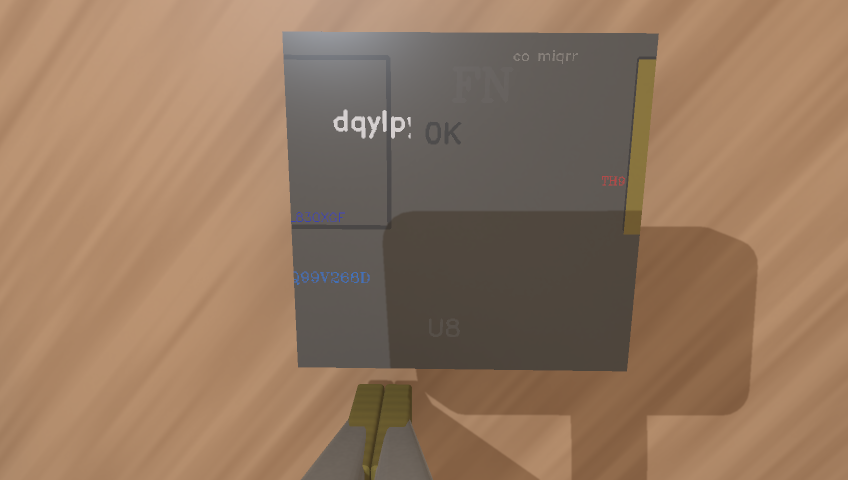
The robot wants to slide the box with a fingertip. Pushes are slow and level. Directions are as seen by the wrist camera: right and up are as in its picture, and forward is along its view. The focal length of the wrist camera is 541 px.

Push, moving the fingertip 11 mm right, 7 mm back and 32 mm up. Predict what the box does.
It slides along with almost no turn.
